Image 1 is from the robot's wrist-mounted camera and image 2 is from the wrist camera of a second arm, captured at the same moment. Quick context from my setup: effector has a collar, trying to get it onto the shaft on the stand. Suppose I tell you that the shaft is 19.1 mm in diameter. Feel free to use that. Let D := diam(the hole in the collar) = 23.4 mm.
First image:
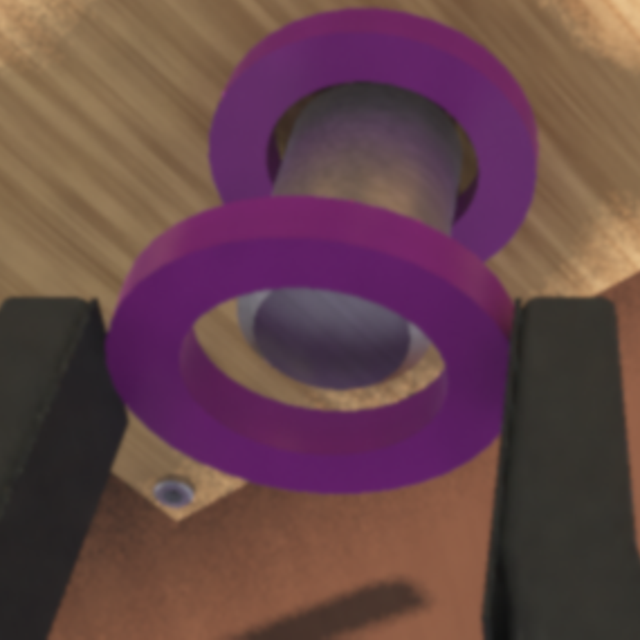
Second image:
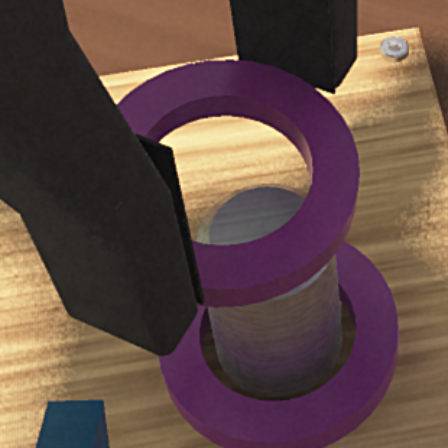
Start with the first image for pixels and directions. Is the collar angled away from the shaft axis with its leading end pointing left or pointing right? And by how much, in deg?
left, 2°
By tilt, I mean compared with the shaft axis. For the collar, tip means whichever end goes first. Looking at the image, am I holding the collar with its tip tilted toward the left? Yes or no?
Yes
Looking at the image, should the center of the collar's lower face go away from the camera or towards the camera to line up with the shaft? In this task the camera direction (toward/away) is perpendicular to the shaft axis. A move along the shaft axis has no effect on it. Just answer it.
away
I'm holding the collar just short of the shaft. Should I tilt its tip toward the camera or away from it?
Away from the camera.
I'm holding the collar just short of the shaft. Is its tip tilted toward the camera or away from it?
Toward the camera.
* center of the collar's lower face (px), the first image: (323, 331)
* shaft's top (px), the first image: (332, 334)
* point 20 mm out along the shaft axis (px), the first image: (290, 504)
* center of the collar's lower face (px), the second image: (224, 187)
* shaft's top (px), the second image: (263, 232)
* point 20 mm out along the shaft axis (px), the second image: (251, 142)
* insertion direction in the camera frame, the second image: [0.03, 0.70, 0.72]
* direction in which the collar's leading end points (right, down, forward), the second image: [-0.08, 0.66, 0.75]
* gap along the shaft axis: 5.7 mm
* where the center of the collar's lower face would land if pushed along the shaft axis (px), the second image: (228, 211)
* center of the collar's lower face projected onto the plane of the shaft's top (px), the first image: (334, 287)
